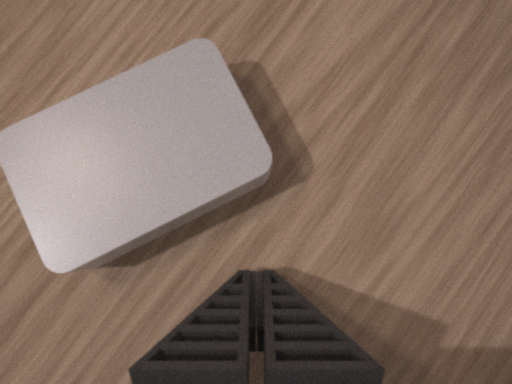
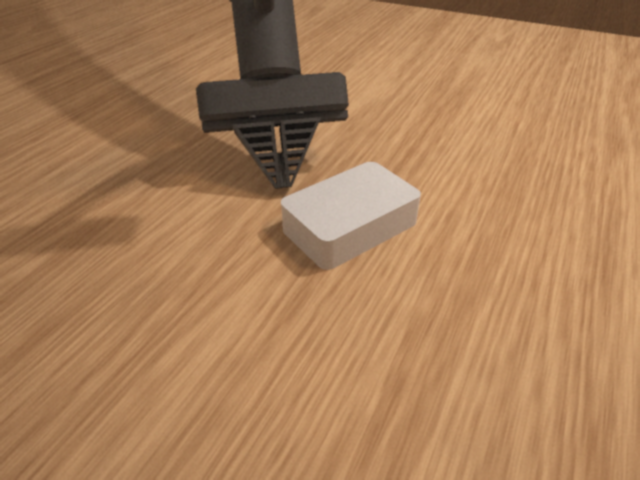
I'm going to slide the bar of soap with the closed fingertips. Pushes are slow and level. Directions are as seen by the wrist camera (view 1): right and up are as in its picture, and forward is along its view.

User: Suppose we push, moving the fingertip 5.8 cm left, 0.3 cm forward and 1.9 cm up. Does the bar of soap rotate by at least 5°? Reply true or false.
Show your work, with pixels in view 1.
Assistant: The push goes from (256, 281) to (98, 228).
In view 1, it goes mostly left.
The center of mass is at (143, 158). Projected to the push's height, it's at (147, 162).
The push's line passes below the center of mass.
Pushing left, below the center of mass, turns it clockwise.
Answer: true

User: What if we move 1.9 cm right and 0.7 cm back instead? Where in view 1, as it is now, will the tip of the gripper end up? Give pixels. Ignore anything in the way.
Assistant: (312, 286)

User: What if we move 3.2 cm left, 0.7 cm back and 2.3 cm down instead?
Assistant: (163, 353)

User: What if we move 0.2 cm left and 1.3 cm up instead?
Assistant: (251, 245)

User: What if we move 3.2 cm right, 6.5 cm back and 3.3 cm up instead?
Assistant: (414, 190)

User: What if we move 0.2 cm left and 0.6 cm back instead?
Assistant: (250, 285)
